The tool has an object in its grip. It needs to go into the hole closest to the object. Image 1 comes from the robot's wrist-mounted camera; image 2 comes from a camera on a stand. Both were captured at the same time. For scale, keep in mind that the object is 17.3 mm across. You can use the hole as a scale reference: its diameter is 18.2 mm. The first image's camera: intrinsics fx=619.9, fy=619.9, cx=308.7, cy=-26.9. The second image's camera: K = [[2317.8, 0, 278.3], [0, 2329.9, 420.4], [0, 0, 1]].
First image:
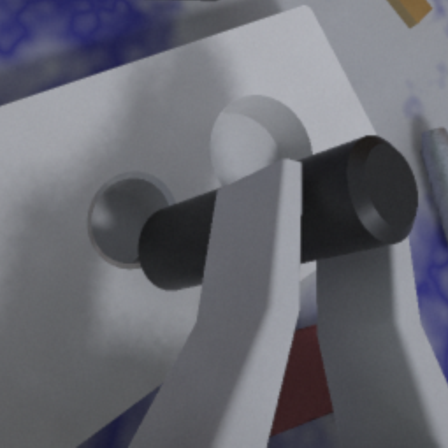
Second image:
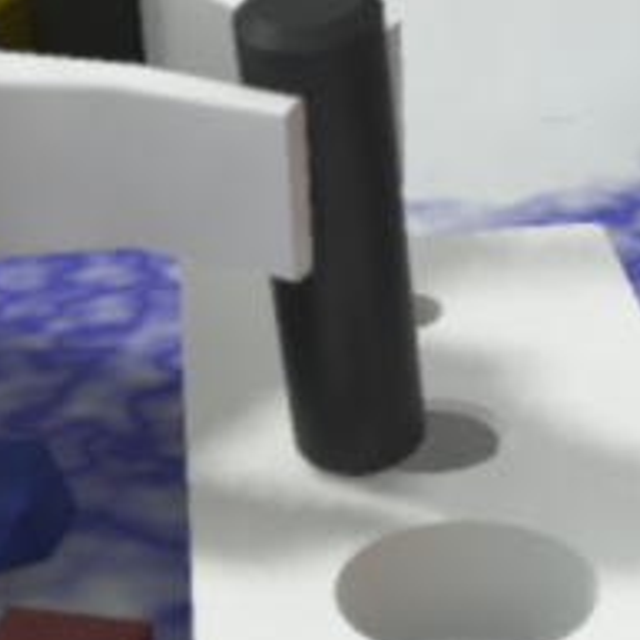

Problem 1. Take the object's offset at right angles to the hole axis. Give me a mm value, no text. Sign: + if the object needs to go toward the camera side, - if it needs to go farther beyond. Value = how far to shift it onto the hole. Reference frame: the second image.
-4
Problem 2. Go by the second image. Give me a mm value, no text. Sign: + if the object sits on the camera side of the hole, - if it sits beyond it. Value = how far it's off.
4
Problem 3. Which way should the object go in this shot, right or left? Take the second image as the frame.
It should go right.
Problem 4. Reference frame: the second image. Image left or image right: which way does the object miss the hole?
Image left
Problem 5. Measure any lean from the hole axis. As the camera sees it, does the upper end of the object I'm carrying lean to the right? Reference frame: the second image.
No
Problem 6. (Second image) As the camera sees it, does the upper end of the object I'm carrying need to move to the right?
Yes
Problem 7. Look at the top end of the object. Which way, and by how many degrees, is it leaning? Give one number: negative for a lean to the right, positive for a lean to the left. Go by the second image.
+4°
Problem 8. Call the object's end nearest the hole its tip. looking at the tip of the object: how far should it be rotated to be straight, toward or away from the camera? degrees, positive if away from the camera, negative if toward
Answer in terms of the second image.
-12°
